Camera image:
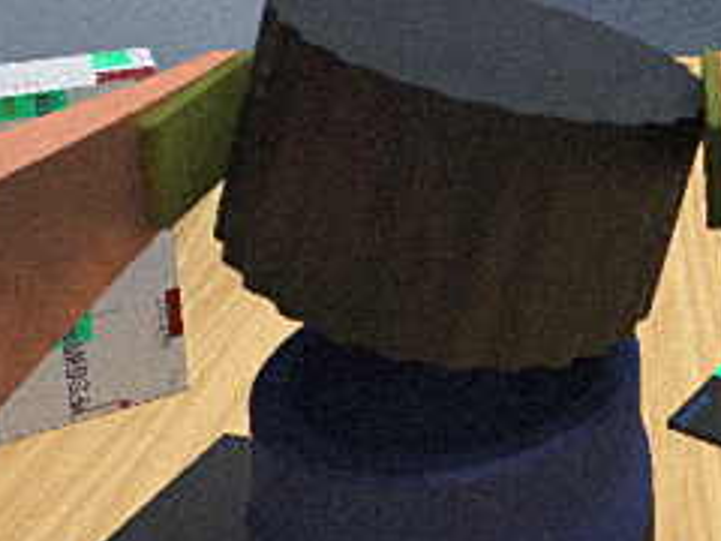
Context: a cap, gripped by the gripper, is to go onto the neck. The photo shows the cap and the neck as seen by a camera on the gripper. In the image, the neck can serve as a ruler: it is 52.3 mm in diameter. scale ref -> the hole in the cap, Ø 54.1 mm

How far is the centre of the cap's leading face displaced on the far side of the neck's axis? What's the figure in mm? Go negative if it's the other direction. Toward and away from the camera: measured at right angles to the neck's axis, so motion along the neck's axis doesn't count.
+0.9

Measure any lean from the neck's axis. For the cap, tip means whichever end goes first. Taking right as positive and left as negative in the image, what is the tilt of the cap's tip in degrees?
-16°

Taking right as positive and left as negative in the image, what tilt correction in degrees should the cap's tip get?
16°

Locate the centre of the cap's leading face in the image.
[446, 243]

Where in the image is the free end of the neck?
[452, 353]

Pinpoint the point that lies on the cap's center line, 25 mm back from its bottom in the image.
[491, 71]

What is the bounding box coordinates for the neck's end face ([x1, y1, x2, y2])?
[256, 270, 633, 474]

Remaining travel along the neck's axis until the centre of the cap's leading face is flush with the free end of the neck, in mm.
15.9 mm

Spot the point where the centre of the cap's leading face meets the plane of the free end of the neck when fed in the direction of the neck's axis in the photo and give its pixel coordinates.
[451, 350]

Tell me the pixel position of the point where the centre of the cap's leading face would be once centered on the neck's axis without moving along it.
[447, 245]
